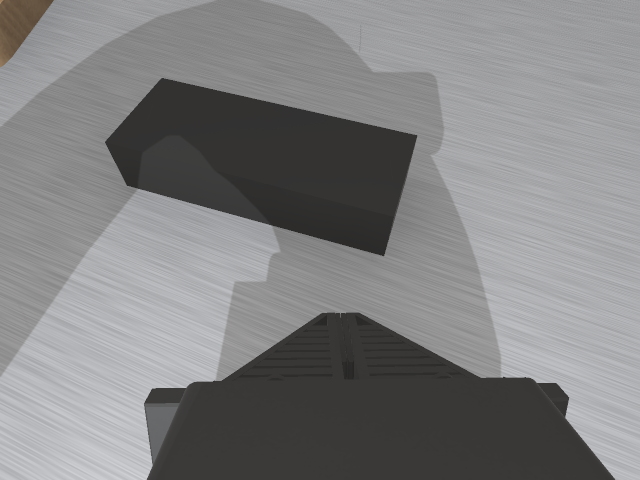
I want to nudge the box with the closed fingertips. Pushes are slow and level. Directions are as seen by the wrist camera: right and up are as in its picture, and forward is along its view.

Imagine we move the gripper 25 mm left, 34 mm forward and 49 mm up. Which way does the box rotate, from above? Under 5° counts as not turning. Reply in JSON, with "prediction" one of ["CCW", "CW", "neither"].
{"prediction": "CCW"}
